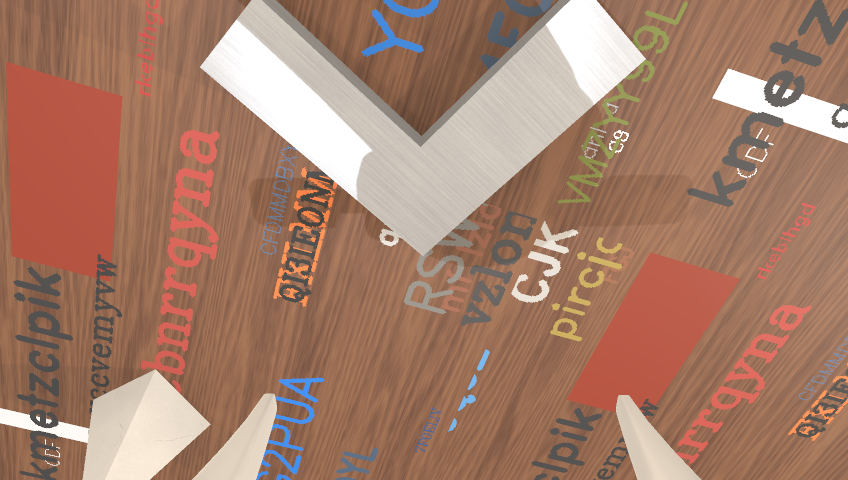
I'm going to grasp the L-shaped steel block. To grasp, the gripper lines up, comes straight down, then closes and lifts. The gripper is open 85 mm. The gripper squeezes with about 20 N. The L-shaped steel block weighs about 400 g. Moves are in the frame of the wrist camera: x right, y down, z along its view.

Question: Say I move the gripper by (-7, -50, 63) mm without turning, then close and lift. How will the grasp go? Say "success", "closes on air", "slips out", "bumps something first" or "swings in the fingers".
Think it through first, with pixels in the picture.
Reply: Open fingertips: (299, 213) and (539, 211)
Their height above the table: 6 mm
Way in: clear.
The fingers overlap it by 5 mm from their tips.
They meet a corner or a slope.
That's too steep for friction to hold.
Answer: slips out

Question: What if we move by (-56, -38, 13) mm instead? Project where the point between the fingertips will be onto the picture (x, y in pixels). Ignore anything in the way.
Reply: (235, 247)

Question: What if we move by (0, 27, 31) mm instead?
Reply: (441, 462)

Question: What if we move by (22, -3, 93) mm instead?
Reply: (491, 331)

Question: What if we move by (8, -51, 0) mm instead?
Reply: (477, 195)

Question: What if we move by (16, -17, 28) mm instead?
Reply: (497, 317)

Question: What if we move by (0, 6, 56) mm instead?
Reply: (439, 375)

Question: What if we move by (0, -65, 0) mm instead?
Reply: (444, 142)
